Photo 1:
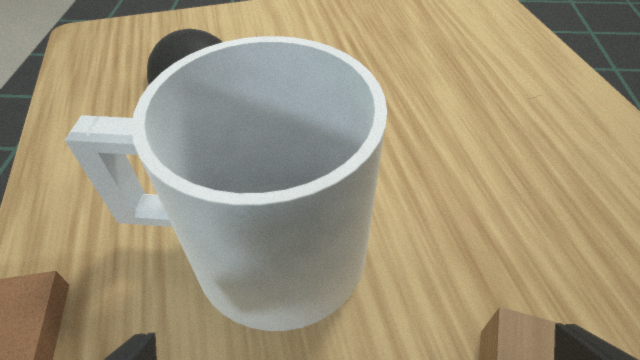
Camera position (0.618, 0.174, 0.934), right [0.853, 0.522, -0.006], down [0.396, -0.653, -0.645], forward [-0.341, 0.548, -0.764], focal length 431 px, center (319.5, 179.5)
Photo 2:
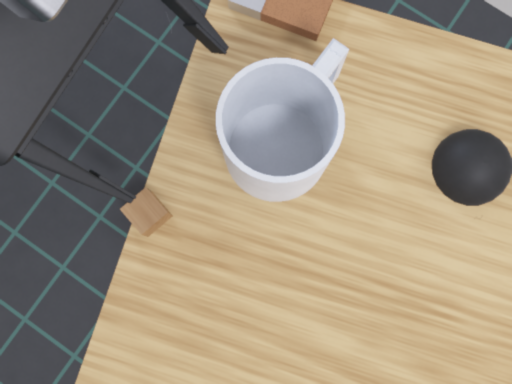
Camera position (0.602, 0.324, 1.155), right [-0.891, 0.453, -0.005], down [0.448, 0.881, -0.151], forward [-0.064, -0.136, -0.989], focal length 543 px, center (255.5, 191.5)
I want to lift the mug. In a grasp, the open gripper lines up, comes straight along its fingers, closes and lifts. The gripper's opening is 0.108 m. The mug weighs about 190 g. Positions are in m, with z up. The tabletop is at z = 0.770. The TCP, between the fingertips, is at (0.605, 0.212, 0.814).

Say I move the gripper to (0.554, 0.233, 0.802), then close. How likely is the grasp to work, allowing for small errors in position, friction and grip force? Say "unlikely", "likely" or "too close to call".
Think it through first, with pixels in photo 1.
Open fingertips: (107, 244) and (406, 237)
Their height above the table: 0.032 m
Way in: clear.
The fingers overlap it by 0.038 m from their tips.
Width at the pads: 0.069 m
Once gripped, the pads press on it about 20° from head-on.
Weight: about 190 g
Center of mass: (258, 198)
The pads can hold that.
Answer: likely

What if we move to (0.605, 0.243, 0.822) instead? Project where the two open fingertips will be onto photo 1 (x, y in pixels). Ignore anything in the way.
(224, 261) and (587, 253)
